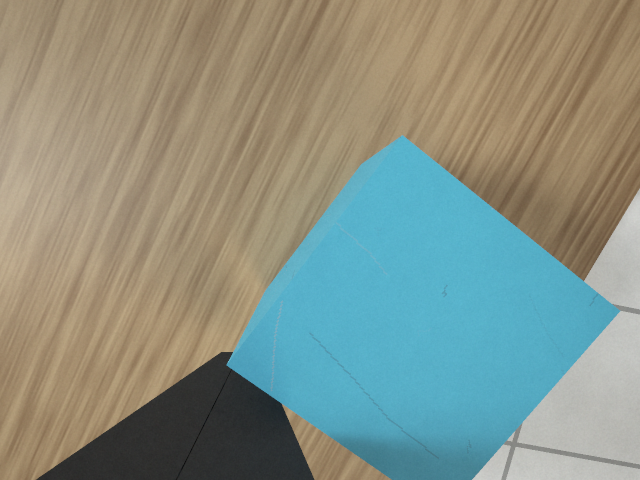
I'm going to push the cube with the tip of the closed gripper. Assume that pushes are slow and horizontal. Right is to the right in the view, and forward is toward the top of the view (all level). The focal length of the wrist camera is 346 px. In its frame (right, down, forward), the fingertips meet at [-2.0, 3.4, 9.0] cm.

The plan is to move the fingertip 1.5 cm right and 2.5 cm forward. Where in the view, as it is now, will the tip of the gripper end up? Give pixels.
[299, 272]

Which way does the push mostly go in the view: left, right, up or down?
up

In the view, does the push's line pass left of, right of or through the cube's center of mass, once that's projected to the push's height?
Left of it

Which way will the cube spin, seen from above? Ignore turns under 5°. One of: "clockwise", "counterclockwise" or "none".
clockwise

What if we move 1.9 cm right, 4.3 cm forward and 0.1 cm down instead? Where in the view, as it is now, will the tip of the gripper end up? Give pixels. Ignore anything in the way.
[313, 202]
